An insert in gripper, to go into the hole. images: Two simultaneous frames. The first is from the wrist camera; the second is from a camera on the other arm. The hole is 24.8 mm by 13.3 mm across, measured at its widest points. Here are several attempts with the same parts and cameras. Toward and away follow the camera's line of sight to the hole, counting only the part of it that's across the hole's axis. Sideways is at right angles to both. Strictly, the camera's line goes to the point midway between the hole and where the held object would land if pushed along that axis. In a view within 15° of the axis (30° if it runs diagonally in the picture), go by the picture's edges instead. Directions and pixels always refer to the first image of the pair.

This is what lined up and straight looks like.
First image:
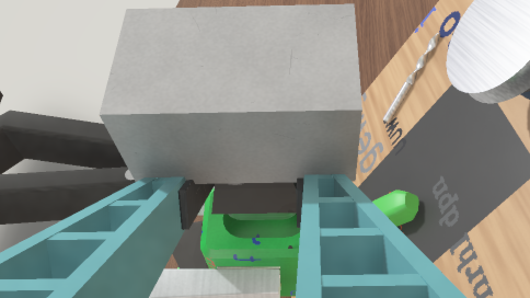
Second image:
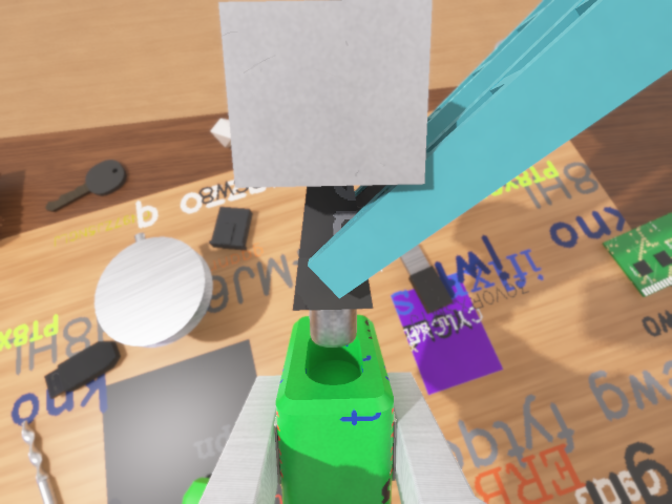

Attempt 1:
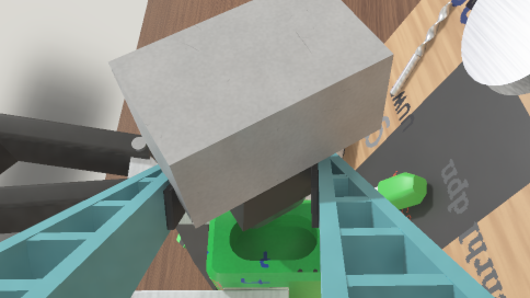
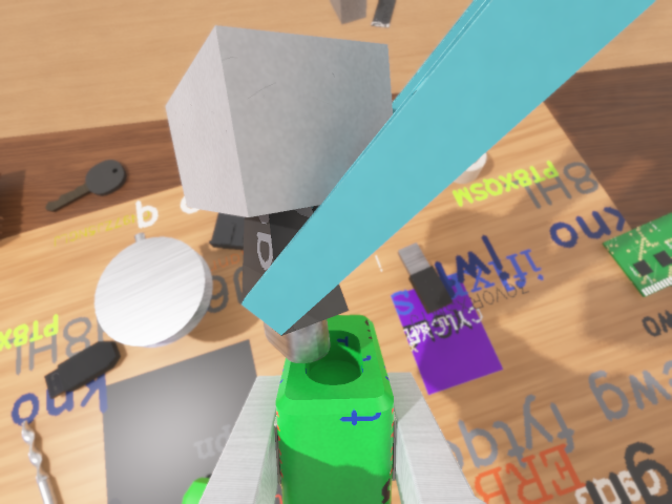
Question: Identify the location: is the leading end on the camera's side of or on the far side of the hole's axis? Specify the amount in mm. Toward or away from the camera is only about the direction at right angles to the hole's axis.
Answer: far side, 8.7 mm
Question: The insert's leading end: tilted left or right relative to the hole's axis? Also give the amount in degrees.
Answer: left, 1.8°
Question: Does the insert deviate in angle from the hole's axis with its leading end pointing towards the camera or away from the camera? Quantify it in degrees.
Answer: towards, 5.1°
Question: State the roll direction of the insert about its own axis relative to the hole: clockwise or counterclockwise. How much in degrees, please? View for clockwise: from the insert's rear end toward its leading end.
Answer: counterclockwise, 31.9°
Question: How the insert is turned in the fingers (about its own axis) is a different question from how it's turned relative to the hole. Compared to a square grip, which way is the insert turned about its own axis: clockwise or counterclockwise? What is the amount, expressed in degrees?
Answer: counterclockwise, 31.9°
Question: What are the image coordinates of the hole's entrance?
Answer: (273, 237)
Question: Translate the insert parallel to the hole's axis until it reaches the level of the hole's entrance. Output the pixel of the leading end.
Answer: (272, 208)
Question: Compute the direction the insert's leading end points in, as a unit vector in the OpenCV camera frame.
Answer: [0.01, 0.53, 0.85]

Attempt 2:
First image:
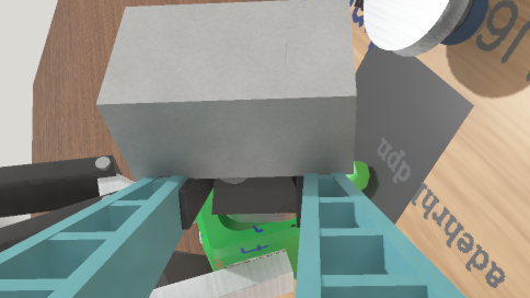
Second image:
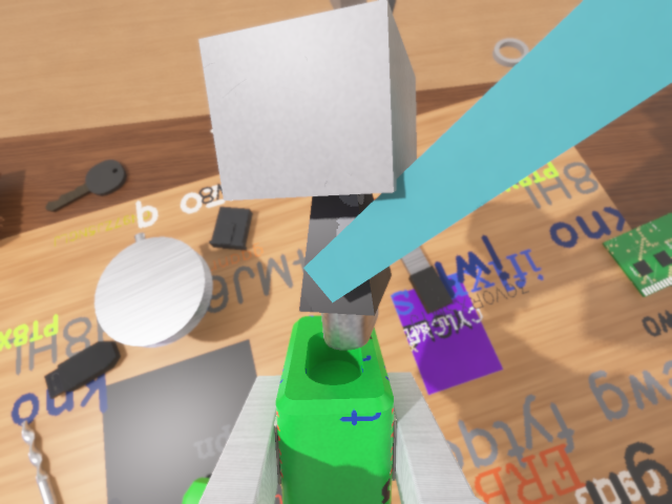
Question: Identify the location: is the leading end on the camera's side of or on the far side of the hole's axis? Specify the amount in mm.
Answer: camera's side, 4.6 mm
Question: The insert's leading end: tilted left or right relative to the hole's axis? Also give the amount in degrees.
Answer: right, 0.6°
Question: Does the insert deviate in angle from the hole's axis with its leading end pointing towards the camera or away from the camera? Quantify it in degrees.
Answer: towards, 3.2°
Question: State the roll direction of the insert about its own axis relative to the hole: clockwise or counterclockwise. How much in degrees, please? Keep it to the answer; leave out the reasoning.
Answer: clockwise, 17.8°
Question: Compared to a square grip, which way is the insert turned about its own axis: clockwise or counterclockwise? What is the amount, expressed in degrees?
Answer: 0.0°
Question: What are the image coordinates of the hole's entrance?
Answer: (259, 205)
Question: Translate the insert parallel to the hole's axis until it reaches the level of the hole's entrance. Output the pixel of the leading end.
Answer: (265, 217)
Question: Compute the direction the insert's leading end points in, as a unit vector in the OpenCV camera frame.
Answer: [0.05, 0.58, 0.81]

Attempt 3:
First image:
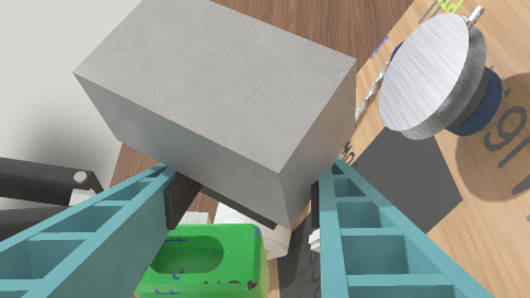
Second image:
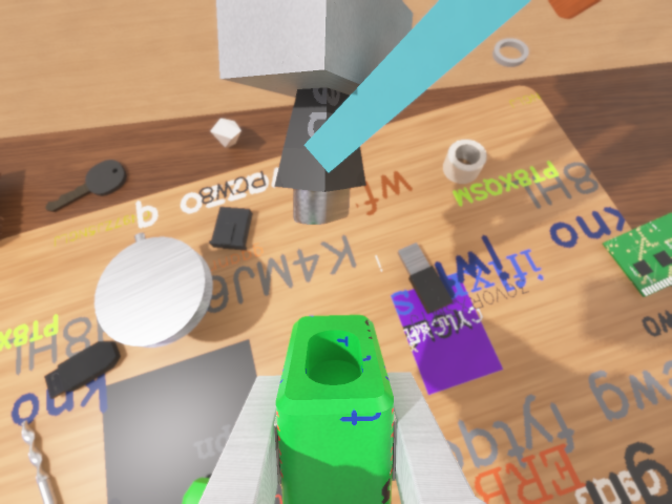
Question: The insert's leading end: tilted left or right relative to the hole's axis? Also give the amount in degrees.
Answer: right, 3.1°
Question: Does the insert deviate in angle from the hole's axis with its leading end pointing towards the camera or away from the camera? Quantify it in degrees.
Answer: away, 2.3°
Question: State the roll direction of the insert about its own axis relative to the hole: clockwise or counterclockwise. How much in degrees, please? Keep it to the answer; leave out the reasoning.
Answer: clockwise, 30.8°
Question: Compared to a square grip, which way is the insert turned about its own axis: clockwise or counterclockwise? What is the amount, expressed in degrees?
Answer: clockwise, 30.7°
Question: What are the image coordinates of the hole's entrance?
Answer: (185, 254)
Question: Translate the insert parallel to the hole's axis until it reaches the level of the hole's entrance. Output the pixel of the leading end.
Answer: (264, 246)
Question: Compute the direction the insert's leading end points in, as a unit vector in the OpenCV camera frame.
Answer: [0.06, 0.49, 0.87]

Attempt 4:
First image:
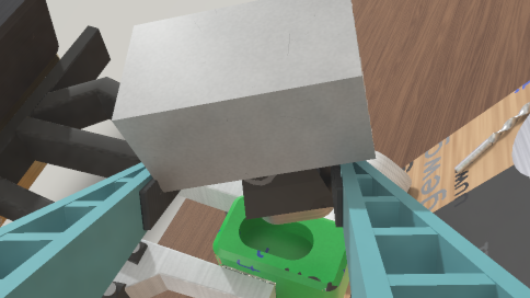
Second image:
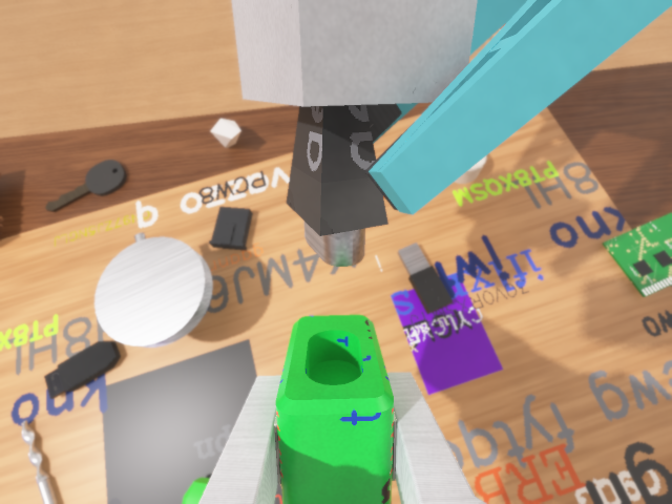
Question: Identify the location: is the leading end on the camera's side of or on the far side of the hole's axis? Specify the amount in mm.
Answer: camera's side, 4.1 mm
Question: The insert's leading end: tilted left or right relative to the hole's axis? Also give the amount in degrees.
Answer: right, 10.2°
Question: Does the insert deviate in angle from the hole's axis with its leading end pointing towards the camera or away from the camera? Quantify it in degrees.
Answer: towards, 4.7°
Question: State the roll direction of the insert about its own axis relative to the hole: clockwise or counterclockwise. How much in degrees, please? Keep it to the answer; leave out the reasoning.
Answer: counterclockwise, 22.4°
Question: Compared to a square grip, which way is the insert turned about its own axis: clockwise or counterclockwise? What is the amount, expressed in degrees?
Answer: counterclockwise, 2.3°
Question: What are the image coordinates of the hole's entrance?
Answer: (276, 235)
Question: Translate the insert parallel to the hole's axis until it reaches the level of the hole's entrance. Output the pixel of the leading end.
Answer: (300, 244)
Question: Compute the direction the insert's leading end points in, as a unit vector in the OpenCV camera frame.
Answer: [0.20, 0.58, 0.79]
